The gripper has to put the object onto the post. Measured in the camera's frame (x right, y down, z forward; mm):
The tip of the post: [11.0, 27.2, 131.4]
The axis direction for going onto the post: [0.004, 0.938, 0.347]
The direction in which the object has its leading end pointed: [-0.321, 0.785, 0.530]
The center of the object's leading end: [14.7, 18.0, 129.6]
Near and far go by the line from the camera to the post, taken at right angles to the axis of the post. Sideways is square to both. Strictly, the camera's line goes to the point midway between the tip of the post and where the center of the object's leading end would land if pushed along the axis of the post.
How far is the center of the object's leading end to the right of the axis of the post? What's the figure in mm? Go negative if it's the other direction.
3.6
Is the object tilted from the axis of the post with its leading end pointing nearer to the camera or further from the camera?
further
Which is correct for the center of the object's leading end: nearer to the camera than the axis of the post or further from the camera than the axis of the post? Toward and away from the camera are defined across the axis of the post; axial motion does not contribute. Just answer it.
further
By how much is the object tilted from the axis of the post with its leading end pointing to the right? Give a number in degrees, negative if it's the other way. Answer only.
-20
